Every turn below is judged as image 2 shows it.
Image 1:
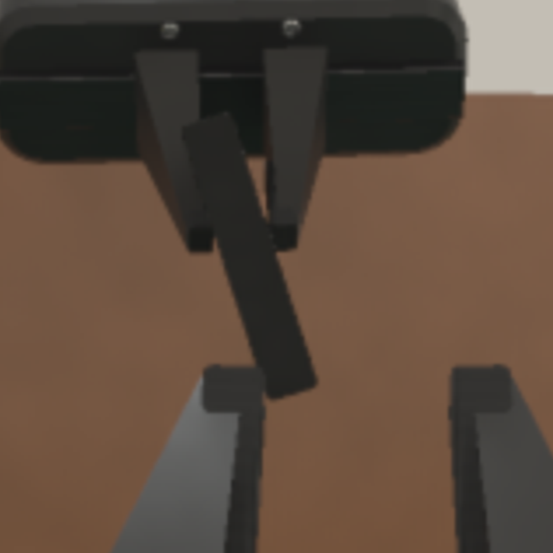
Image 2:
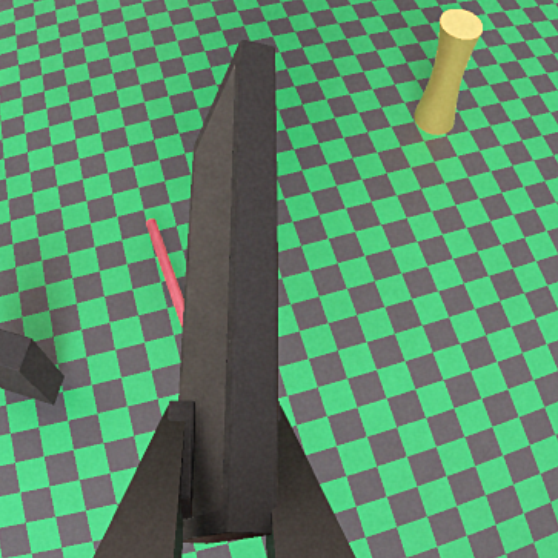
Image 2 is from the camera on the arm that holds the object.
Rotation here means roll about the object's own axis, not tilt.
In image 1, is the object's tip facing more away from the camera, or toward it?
toward

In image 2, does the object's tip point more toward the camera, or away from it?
away

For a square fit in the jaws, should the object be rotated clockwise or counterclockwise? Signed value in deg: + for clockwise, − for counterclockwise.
-16
